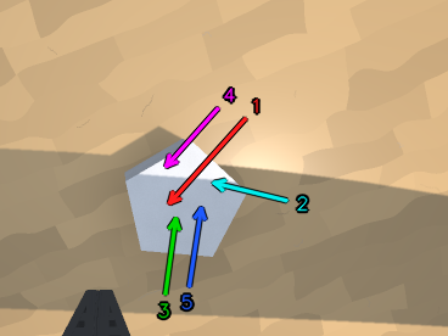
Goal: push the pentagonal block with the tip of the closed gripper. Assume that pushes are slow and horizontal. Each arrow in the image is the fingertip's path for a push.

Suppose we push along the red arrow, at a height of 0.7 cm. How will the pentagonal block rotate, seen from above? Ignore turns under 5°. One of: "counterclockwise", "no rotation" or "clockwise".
no rotation
